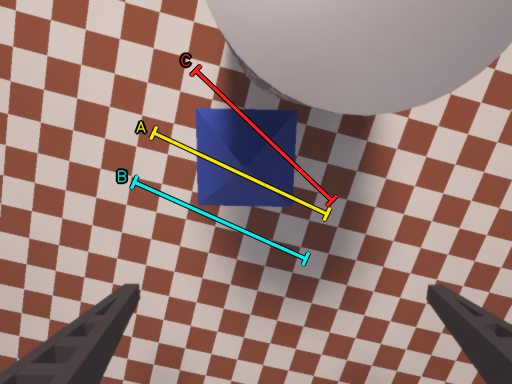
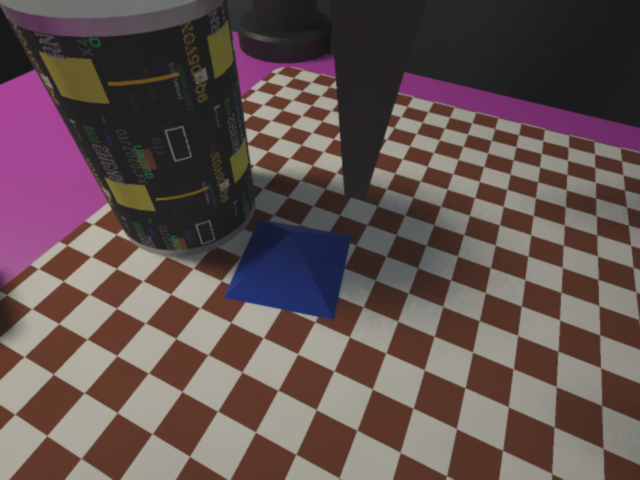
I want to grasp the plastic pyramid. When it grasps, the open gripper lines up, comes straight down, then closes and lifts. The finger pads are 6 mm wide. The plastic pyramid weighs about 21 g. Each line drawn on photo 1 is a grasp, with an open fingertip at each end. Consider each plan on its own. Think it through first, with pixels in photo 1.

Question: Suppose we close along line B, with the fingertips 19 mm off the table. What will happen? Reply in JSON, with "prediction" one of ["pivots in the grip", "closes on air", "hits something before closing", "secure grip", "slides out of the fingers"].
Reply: Open fingertips: (134, 182) and (305, 258)
Way in: clear.
Between the pads: nothing. They close 15 mm short of it.
Answer: {"prediction": "closes on air"}

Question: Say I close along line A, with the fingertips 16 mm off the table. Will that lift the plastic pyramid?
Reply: Open fingertips: (153, 132) and (327, 214)
Way in: clear.
The fingers overlap it by 7 mm from their tips.
They meet a corner or a slope.
That's too steep for friction to hold.
Answer: No
